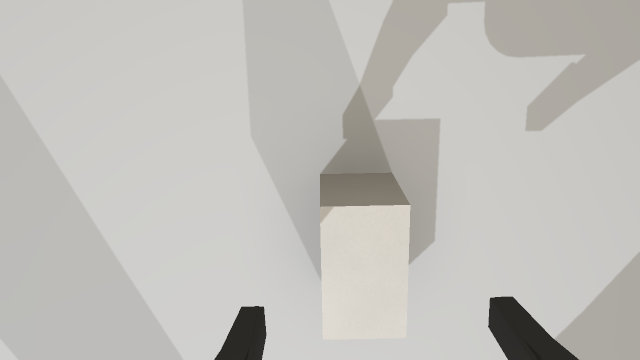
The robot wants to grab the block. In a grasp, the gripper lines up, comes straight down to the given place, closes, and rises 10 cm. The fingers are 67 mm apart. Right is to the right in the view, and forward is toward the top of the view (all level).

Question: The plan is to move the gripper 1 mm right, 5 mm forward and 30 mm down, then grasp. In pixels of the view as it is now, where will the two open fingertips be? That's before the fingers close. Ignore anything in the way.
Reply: [278, 261] and [465, 254]

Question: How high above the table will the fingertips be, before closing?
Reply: 54 mm

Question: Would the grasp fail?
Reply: Yes
